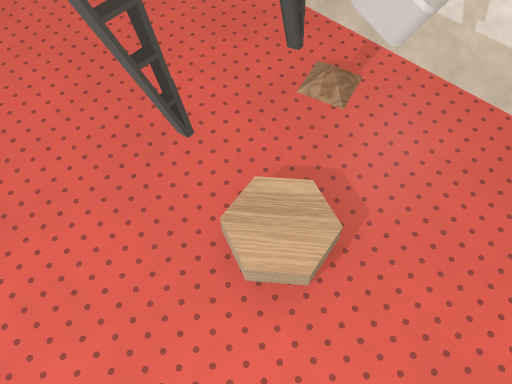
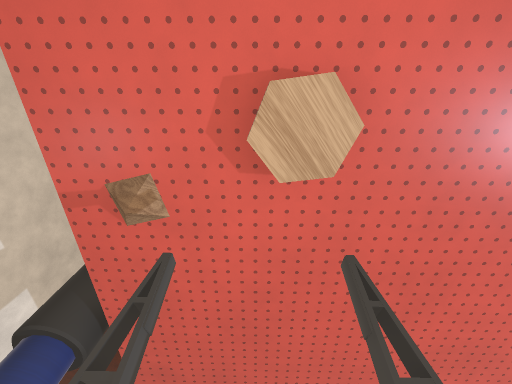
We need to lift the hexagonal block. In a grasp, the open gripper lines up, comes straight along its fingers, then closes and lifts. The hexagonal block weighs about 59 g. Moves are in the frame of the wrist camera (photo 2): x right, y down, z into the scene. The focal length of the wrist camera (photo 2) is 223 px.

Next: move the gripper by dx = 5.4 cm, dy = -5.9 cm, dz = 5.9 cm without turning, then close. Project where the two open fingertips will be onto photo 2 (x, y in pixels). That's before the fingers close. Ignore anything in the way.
(261, 170) and (378, 171)

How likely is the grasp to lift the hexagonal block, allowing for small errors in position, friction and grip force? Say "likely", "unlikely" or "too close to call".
unlikely

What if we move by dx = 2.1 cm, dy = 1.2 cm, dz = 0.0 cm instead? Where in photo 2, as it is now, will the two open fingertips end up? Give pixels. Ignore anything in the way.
(209, 278) and (378, 281)

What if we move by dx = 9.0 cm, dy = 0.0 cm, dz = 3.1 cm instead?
(310, 245) and (447, 247)

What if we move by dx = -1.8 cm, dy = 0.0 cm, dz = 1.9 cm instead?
(158, 249) and (305, 252)

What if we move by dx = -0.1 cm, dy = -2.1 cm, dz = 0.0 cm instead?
(172, 223) and (340, 226)
